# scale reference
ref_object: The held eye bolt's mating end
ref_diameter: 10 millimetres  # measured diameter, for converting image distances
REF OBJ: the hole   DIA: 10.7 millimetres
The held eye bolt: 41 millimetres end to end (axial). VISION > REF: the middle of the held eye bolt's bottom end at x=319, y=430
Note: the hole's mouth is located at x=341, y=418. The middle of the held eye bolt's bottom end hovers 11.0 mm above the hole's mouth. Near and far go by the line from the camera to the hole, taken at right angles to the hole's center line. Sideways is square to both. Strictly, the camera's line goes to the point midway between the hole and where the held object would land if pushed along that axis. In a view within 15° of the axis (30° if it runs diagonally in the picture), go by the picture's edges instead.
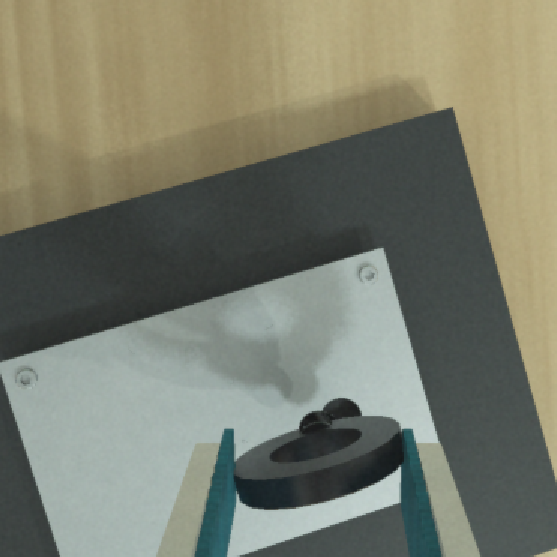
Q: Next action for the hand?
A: Tilt the held eye bolt's tail end 5 degrees to the right and 4 degrees away from the viewer, pivoting on its tip. Move the held eye bolt 6.0 mm to the right and 2.9 mm away from the viewer. Then guide it straight in.
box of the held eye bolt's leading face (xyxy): [298, 410, 339, 451]
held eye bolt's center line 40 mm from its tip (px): x=319, y=486
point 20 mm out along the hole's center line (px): x=353, y=441
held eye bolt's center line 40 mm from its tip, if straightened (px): x=342, y=491
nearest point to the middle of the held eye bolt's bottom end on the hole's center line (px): x=347, y=430
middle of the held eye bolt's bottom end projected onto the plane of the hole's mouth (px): x=314, y=418
